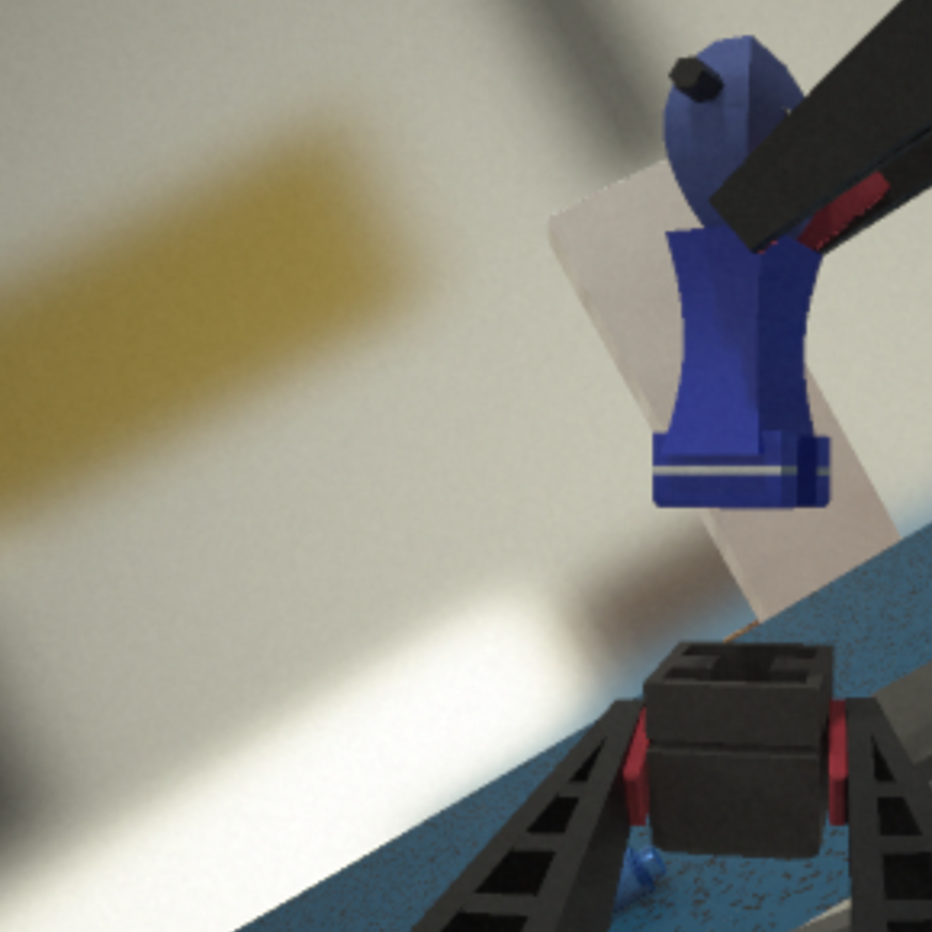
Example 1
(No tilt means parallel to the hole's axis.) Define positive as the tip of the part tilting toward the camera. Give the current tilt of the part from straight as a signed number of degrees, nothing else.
5
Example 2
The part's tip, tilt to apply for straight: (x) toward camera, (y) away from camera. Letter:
y
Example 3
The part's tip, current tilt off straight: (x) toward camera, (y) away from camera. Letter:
x
